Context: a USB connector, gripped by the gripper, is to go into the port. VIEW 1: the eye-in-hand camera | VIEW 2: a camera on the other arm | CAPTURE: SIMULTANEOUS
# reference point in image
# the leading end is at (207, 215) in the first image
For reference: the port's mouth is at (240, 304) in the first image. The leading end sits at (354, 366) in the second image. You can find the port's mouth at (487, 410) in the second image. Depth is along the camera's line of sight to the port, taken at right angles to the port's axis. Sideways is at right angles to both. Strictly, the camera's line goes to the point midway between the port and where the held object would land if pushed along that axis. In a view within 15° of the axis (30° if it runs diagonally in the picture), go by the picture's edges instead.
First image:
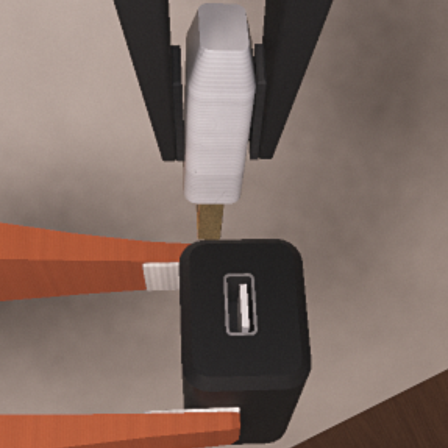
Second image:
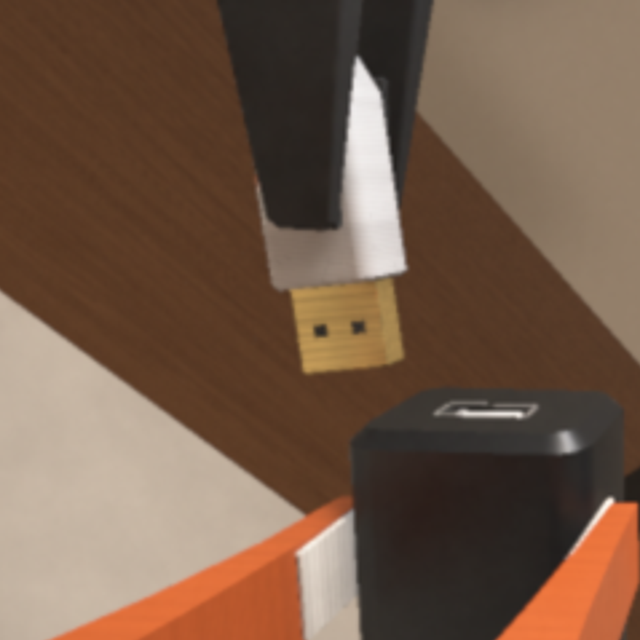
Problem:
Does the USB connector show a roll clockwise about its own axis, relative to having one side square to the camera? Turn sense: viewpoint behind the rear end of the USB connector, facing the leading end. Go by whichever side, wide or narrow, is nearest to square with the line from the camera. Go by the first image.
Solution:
No
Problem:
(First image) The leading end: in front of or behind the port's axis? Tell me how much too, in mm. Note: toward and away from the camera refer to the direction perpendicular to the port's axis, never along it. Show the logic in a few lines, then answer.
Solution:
The first image: leading end at (207, 215), port at (240, 304)
The second image: leading end at (354, 366), port at (487, 410)
Let g be the gap along the axis, d the offset away from the first image's camera, and s the offset to the right in the first image
s ≈ -7.8 mm
In the first image it looks 16.6 mm out along the axis: 0.43 g + 0.9 d + 0.05 s = 16.6
In the second image it looks 7.5 mm out along the axis: 0.96 g + 0.13 d + 0.24 s = 7.5
Solving: g = 7.7 mm, d = 15.2 mm
So: 15.2 mm behind
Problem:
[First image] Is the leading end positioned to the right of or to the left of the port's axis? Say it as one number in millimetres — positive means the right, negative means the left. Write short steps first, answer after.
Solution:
Leading end at (207, 215), port at (240, 304)
Gap along the axis ≈ 7.7 mm
Pushed straight in, it lands at (207, 235)
Its miss has a component of 37.8 px to the left
Scale that way ≈ 4.86 px/mm
Offset = 37.8 / 4.86 = 7.8 mm
So: -7.8
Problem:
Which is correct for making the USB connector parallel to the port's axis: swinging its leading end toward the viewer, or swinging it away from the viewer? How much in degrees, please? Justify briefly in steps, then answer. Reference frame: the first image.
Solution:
Leading end at (207, 215)
30 mm back along its center line: (217, 98)
If it were straight, that would be at (210, 115)
The difference has a component of 18.7 px away from the viewer
At about 5.01 px/mm, that's 18.7 / 5.01 = 3.7 mm
Its rear end leans asin(3.7 / 30) = 7° that way, so its leading end points toward the viewer
So: 7 degrees away
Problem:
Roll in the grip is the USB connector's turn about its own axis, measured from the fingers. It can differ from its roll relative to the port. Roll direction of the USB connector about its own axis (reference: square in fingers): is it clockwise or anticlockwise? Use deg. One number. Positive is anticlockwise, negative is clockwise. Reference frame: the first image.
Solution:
0
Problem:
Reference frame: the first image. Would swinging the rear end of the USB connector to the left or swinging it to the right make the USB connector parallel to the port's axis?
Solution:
Left
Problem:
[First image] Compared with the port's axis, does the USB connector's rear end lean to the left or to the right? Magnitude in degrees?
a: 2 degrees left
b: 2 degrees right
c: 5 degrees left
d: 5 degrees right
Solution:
b
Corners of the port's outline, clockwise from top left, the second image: (437, 414), (452, 404), (535, 406), (523, 416)
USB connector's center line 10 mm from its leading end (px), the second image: (343, 296)
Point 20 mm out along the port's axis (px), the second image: (482, 276)
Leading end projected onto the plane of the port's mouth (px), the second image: (357, 419)
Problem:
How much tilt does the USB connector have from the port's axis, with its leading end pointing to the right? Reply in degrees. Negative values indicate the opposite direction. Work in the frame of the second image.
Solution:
5
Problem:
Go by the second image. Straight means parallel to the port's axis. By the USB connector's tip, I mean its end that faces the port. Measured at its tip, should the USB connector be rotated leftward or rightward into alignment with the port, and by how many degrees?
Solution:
Leftward, 5°
